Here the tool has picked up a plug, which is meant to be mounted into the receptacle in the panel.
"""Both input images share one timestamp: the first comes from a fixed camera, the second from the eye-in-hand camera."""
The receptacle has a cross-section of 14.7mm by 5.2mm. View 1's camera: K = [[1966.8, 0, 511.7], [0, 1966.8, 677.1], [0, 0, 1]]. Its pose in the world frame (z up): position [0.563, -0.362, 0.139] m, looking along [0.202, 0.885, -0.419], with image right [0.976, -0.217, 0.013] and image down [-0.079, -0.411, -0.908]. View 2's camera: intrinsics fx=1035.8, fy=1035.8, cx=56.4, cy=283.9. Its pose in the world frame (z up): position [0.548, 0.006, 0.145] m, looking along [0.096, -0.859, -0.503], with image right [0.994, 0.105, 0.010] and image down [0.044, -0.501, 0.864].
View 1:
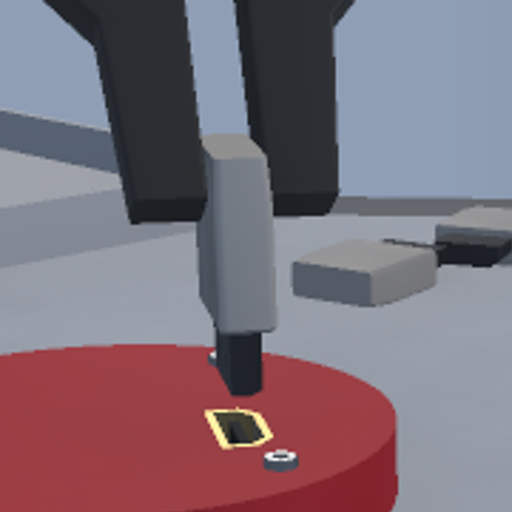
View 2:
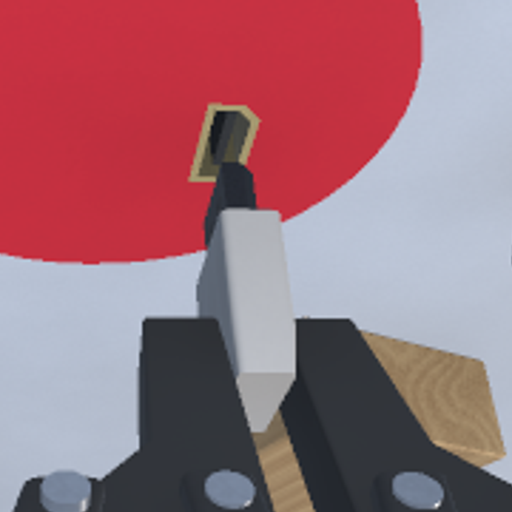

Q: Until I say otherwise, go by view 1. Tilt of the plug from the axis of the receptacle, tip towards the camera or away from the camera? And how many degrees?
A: 0.0°
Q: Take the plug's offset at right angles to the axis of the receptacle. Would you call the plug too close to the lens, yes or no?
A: Yes
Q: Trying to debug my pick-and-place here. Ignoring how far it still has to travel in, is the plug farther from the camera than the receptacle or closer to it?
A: Closer
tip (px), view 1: (240,382)
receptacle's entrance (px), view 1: (239,427)
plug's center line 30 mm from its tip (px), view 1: (230,152)
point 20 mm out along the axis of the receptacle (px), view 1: (232,280)
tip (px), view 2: (228,193)
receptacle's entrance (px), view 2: (224,145)
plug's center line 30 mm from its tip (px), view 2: (251,397)
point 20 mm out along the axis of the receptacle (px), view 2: (239,270)
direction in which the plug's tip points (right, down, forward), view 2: [-0.01, -0.86, 0.50]
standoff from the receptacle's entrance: 6.8 mm
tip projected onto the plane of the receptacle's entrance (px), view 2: (223,152)
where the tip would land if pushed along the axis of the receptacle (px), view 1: (242,431)
